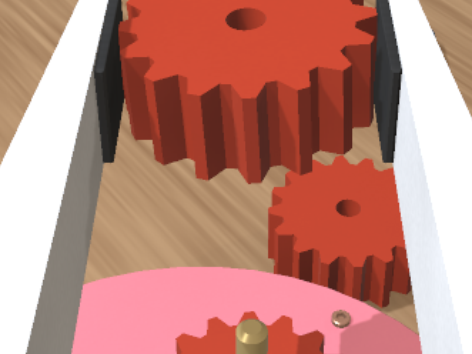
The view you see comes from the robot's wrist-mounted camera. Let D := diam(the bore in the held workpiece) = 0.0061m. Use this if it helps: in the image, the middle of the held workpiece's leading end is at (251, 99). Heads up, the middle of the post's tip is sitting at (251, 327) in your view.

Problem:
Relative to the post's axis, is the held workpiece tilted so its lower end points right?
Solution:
yes
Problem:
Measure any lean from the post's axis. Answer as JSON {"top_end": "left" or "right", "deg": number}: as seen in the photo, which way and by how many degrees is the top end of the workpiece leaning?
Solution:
{"top_end": "left", "deg": 3}
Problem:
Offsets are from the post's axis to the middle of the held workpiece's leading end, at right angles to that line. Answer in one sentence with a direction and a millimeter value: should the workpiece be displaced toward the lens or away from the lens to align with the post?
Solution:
It should be displaced 6.7 mm toward the lens.
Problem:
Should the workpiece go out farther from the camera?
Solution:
No
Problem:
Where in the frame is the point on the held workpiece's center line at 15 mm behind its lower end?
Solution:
(246, 20)
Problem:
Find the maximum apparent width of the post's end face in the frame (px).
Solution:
19 px
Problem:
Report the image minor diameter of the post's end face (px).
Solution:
15 px
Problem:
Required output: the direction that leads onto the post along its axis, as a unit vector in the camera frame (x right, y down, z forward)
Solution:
[0.00, 0.83, 0.55]
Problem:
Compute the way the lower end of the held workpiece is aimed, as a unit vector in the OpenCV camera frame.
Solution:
[0.05, 0.83, 0.55]
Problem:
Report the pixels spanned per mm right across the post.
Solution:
5.7
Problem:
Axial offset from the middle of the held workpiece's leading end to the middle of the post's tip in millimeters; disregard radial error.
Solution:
44.9 mm
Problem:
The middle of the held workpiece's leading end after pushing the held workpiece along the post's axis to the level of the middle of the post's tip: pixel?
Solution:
(251, 297)
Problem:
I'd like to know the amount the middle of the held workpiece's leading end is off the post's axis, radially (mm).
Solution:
6.7 mm
